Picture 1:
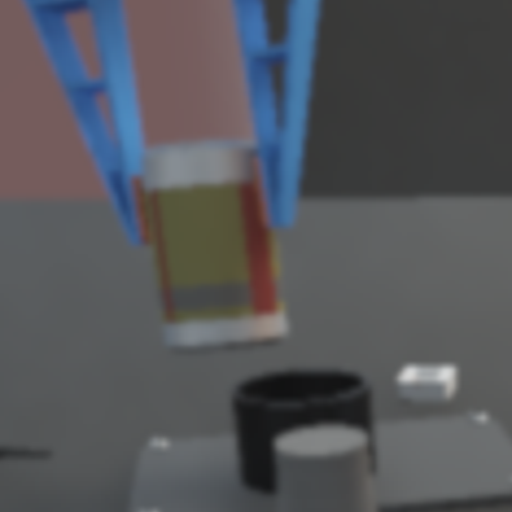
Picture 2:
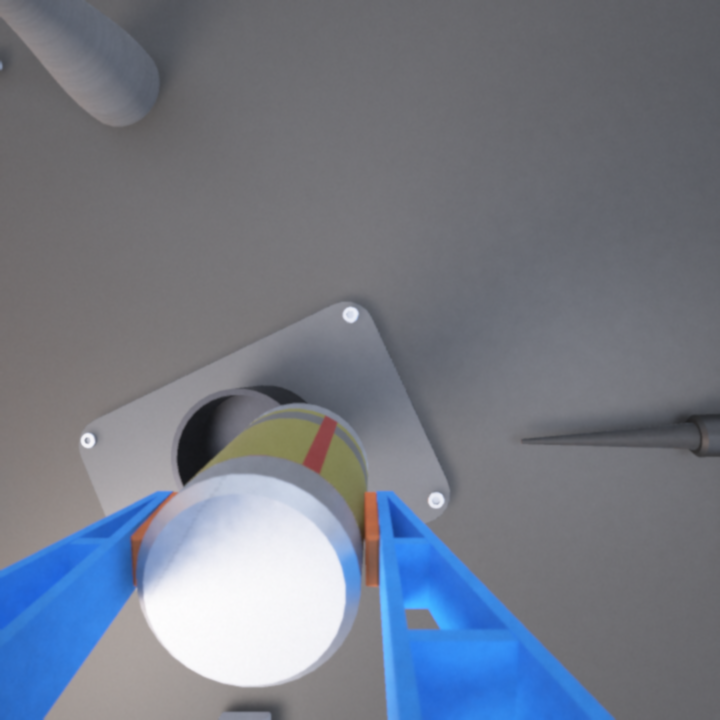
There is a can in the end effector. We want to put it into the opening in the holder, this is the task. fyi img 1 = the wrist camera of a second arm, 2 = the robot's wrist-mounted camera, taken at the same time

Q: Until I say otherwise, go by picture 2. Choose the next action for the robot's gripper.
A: Tilt the can's tail end 5° left and 8° up in the image, pivoting on its leading end. Move the can 20 mm left. Then guide it straight in.
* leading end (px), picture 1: (227, 346)
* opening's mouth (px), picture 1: (301, 385)
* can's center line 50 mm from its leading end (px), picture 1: (202, 148)
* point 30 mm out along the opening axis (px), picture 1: (291, 270)
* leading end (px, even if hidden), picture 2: (301, 467)
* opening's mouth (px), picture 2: (237, 458)
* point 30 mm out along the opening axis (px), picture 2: (182, 486)
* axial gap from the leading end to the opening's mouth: 10 mm
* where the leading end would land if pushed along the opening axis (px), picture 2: (311, 459)
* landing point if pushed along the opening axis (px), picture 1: (231, 382)
